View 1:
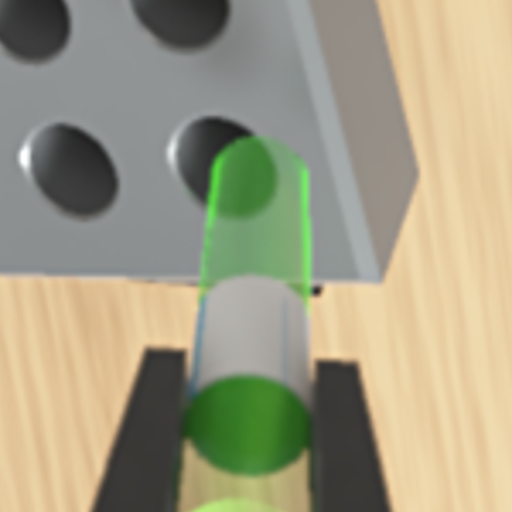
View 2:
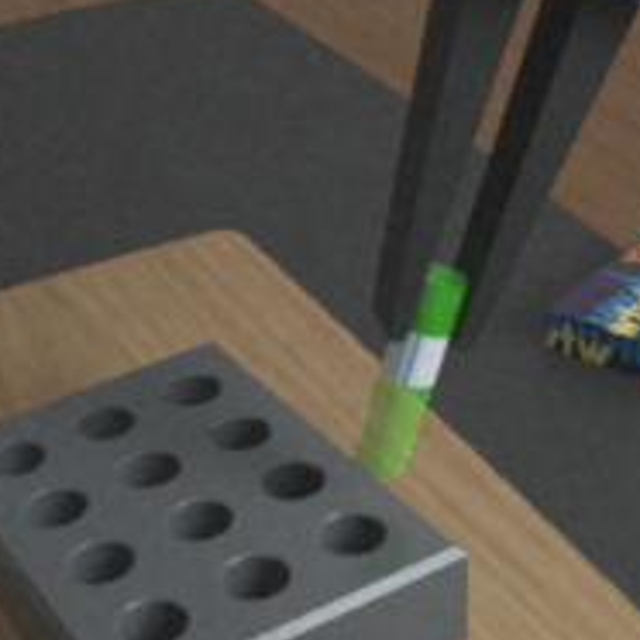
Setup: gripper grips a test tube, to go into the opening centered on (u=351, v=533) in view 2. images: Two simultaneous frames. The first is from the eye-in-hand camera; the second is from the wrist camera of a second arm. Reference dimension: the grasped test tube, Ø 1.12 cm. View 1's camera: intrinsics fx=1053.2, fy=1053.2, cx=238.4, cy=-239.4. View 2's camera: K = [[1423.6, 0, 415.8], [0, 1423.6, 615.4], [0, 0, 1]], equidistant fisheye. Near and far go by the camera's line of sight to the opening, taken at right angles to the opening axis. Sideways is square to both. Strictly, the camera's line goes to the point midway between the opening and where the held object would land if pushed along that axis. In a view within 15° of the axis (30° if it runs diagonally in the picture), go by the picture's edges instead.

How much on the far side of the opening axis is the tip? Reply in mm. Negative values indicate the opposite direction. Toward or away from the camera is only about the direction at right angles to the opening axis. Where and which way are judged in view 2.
10.4
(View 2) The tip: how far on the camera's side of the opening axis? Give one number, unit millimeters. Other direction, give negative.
-10.4
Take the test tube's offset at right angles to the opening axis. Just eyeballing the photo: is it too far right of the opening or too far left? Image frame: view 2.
It's too far right.
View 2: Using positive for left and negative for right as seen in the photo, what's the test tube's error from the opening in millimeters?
-6.2 mm
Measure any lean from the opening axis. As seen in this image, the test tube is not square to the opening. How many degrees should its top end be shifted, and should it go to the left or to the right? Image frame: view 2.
18 degrees, to the left
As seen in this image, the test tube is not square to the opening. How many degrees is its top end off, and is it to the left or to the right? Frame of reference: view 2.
18 degrees, to the right
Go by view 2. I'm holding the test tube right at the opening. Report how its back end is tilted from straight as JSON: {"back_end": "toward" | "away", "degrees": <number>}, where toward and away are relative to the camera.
{"back_end": "away", "degrees": 4}
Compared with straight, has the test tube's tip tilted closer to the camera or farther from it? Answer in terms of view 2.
Closer to the camera.
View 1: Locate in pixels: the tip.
(260, 173)
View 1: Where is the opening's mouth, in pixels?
(222, 168)
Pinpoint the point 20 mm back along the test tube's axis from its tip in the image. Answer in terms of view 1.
(254, 299)
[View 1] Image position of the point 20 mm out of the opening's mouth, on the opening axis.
(158, 267)
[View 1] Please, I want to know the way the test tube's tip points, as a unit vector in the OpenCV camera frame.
[0.05, -0.26, 0.96]
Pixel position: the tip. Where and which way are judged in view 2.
(377, 465)
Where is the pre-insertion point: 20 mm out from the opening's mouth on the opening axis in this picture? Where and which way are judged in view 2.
(347, 456)
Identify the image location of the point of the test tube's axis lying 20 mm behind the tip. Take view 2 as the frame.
(403, 386)
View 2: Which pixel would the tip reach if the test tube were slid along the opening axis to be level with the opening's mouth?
(378, 502)
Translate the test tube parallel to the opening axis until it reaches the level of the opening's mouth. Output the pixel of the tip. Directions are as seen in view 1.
(287, 127)
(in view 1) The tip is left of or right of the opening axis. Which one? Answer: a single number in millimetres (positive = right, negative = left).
4.3
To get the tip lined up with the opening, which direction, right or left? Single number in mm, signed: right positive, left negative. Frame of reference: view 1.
-4.3
